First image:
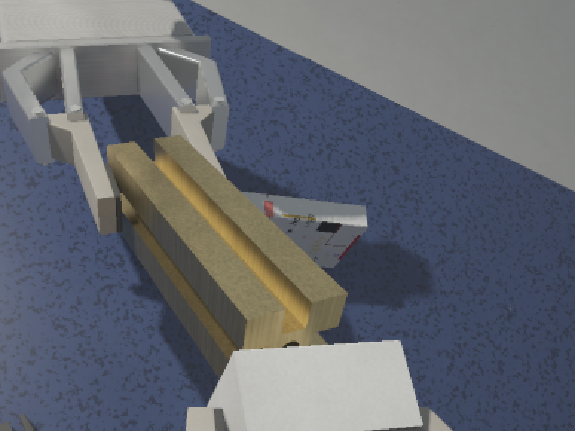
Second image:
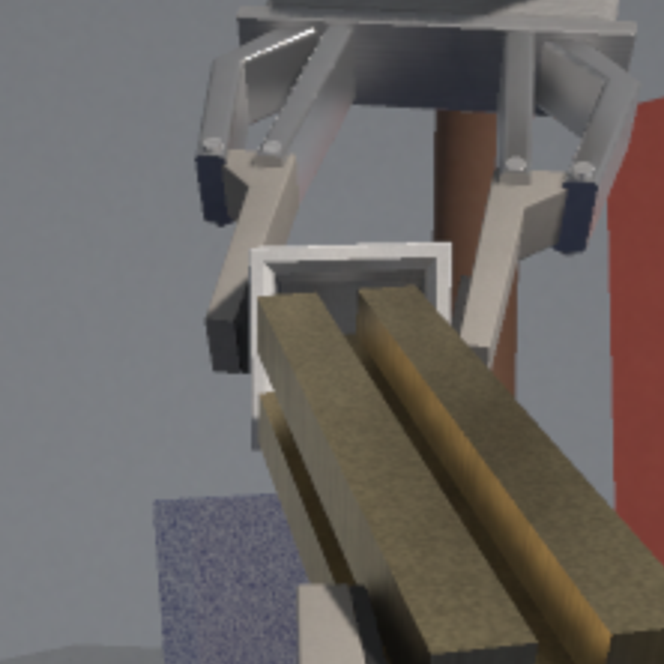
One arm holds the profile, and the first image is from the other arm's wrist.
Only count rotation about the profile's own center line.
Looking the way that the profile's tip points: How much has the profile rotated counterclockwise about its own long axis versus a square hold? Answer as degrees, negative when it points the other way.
-1
